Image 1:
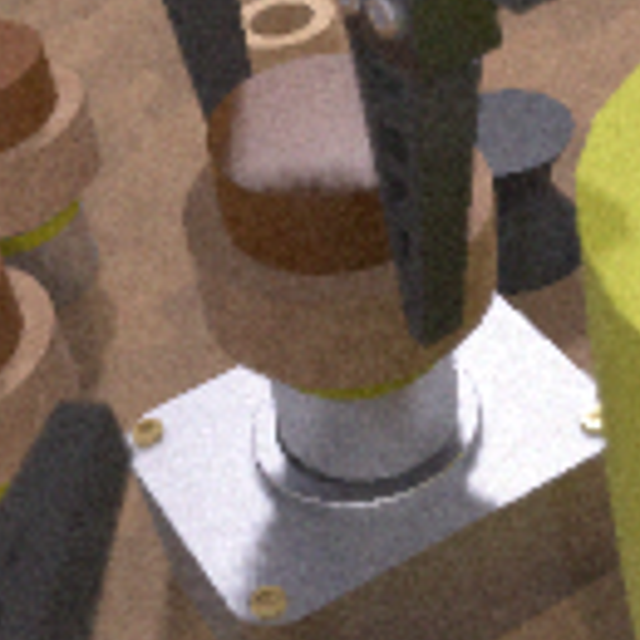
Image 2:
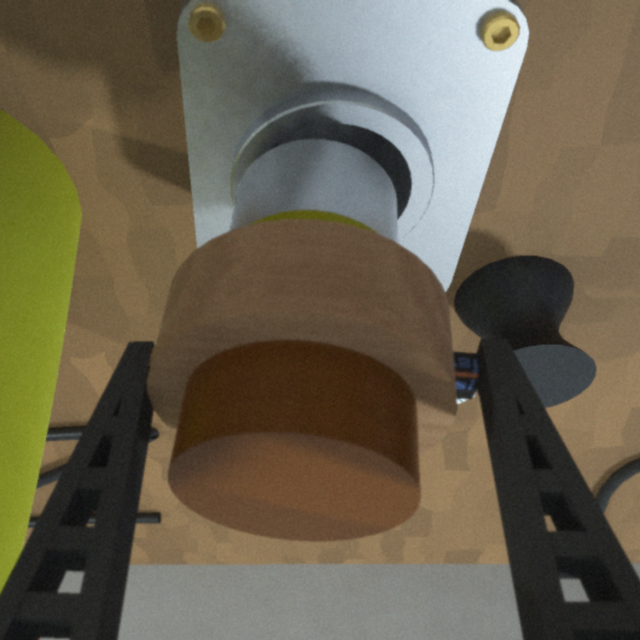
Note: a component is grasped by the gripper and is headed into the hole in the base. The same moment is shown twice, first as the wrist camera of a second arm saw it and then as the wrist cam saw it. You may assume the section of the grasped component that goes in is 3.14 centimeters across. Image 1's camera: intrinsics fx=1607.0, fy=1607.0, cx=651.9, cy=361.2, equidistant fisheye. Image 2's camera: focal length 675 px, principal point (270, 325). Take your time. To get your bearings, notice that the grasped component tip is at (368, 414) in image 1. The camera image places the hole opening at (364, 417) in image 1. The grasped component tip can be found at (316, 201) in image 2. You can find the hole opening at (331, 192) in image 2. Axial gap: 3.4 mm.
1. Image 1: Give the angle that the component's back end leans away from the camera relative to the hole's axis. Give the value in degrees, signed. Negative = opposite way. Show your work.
Tip at (368, 414)
50 mm back along its center line: (335, 185)
If it were straight, that would be at (317, 179)
The difference has a component of 9.0 px nearer to the camera
At about 3.82 px/mm, that's 9.0 / 3.82 = 2.4 mm
Its back end leans asin(2.4 / 50) = 3° that way, so its tip points further from the camera
Answer: -3

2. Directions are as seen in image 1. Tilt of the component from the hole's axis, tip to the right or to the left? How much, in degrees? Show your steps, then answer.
Tip at (368, 414)
50 mm back along its center line: (335, 185)
If it were straight, that would be at (317, 179)
The difference has a component of 16.0 px to the right
At about 6.63 px/mm, that's 16.0 / 6.63 = 2.4 mm
Its back end leans asin(2.4 / 50) = 3° that way, so its tip points to the left
Answer: left, 3 degrees

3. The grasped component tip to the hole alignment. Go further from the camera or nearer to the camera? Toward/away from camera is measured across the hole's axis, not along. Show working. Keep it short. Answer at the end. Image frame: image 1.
Image 1: tip at (368, 414), hole at (364, 417)
Image 2: tip at (316, 201), hole at (331, 192)
Let g be the gap along the axis, d the offset away from image 1's camera, and s the offset to the right in image 1
s ≈ 0.9 mm
In image 1 it looks 0.4 mm out along the axis: 0.72 g + 0.69 d = 0.4
In image 2 it looks -3.1 mm across the axis (right is positive): 0.89 d - 0.46 s = -3.1
Solving: g = 3.4 mm, d = -3.0 mm
Answer: further

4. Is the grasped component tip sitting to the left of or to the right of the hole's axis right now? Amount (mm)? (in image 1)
right, 0.9 mm
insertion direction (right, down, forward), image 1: [0.04, 0.73, 0.68]
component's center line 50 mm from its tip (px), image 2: (298, 421)
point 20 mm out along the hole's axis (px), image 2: (333, 262)
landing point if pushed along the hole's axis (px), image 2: (315, 190)
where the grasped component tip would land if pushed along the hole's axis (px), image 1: (372, 428)
